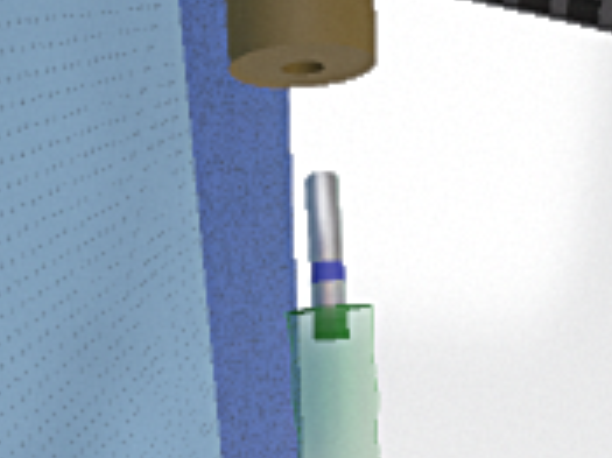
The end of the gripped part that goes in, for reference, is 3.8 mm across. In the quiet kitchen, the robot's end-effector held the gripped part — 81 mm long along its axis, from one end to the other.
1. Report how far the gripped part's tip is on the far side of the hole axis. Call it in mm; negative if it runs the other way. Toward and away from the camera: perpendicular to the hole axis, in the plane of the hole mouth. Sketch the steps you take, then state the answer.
Tip at (321, 173), hole at (303, 68)
Gap along the axis ≈ 9.5 mm
Pushed straight in, it lands at (317, 62)
Its miss has a component of 5.2 px toward the camera
Scale that way ≈ 3.16 px/mm
Offset = 5.2 / 3.16 = 1.6 mm
Final answer: -1.6

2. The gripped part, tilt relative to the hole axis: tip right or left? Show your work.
Tip at (321, 173)
20 mm back along its center line: (334, 383)
If it were straight, that would be at (328, 383)
The difference has a component of 6.4 px right
At about 9.29 px/mm, that's 6.4 / 9.29 = 0.7 mm
Its back end leans asin(0.7 / 20) = 2° that way, so its tip points left
Final answer: left

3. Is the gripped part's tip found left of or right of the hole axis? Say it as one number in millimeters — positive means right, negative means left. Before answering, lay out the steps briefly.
Tip at (321, 173), hole at (303, 68)
Gap along the axis ≈ 9.5 mm
Pushed straight in, it lands at (317, 62)
Its miss has a component of 14.6 px right
Scale that way ≈ 10.25 px/mm
Offset = 14.6 / 10.25 = 1.4 mm
Final answer: 1.4
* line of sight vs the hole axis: 75°
